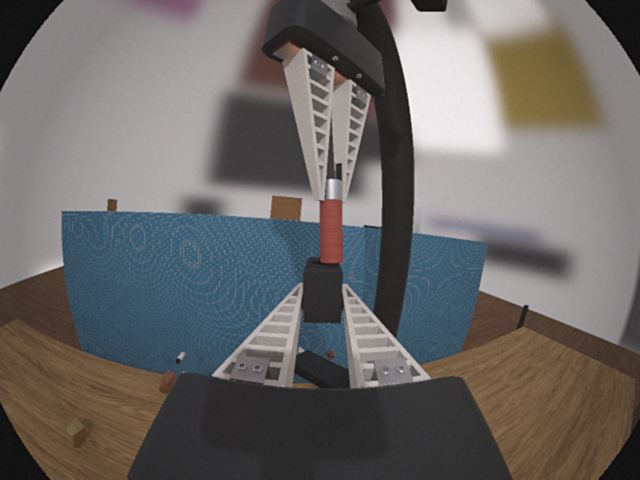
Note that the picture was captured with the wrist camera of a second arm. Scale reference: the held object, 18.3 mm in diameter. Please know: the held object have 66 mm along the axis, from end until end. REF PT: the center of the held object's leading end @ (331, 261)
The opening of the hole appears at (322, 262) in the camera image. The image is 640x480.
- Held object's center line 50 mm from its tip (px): (330, 199)
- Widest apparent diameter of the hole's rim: 22 px
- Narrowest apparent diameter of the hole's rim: 4 px
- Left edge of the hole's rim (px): (311, 262)
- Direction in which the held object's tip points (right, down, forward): [0.01, 1.00, 0.07]
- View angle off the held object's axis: 82°
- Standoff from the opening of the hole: 2 mm
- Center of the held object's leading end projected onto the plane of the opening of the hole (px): (331, 264)
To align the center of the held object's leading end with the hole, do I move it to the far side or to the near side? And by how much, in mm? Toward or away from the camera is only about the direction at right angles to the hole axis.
Unclear from this view: probably between 1 mm to the far side and 19 mm to the far side. I'd look again from closer, or from another side.
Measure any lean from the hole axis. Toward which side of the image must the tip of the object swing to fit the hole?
Left
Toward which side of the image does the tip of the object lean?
Right
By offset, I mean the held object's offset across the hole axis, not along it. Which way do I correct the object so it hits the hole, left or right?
left
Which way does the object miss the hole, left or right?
right
